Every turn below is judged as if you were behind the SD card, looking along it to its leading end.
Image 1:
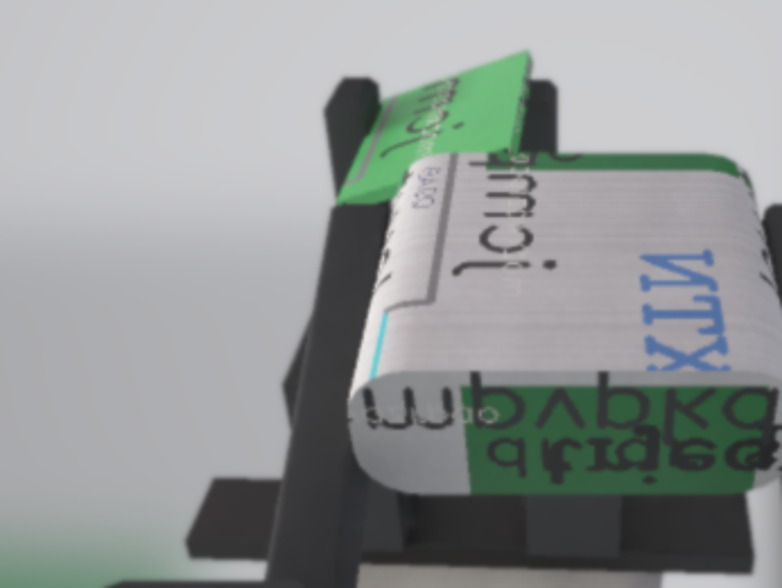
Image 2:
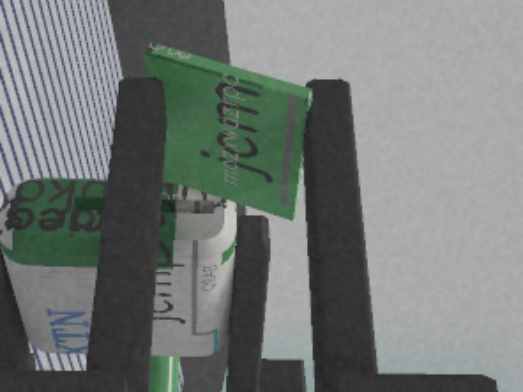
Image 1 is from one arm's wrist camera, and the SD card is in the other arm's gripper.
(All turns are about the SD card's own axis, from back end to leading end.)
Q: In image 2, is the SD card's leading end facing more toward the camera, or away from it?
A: Away
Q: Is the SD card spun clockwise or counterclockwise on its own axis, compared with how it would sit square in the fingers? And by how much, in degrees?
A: Clockwise, 20 degrees
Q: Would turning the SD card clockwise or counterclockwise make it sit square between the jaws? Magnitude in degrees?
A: Counterclockwise, 20 degrees
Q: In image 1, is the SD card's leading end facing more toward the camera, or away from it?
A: Toward
